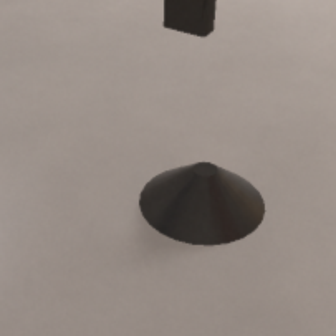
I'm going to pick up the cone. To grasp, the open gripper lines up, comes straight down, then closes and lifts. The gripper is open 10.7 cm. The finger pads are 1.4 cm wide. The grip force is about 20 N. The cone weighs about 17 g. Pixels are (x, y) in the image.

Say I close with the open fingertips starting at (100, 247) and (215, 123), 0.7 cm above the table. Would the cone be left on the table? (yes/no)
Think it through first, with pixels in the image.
Way in: clear.
The fingers overlap it by 0.6 cm from their tips.
They meet a corner or a slope.
That's too steep for friction to hold.
Answer: yes
